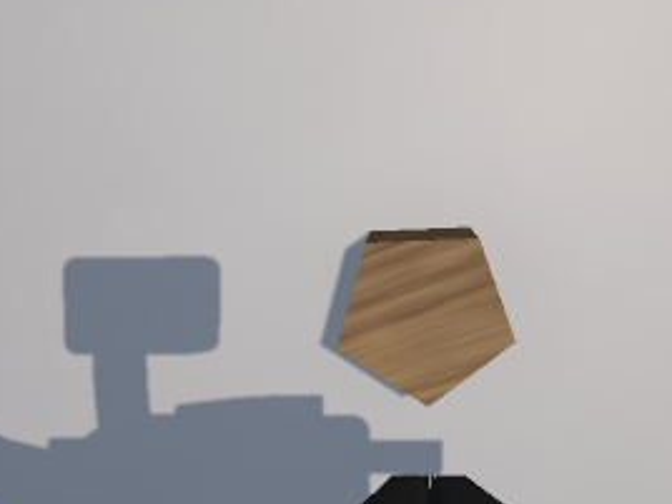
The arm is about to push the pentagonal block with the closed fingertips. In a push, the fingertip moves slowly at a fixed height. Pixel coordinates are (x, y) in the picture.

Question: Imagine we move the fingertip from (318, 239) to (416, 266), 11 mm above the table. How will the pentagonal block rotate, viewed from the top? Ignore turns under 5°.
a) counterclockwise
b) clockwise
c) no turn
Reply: b
